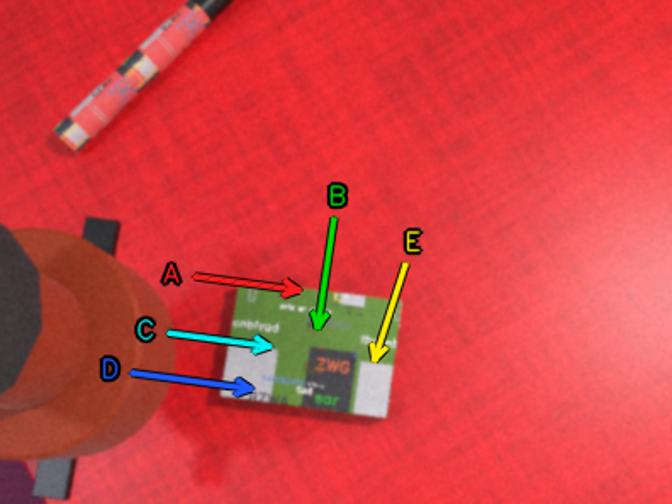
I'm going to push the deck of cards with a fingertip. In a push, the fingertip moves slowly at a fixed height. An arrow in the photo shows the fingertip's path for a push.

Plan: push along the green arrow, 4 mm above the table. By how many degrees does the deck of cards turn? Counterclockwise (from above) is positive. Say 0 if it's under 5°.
0

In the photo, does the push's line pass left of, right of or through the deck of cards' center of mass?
Through it

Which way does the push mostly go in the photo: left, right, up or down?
down

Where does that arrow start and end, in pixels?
From (334, 219) to (317, 327)
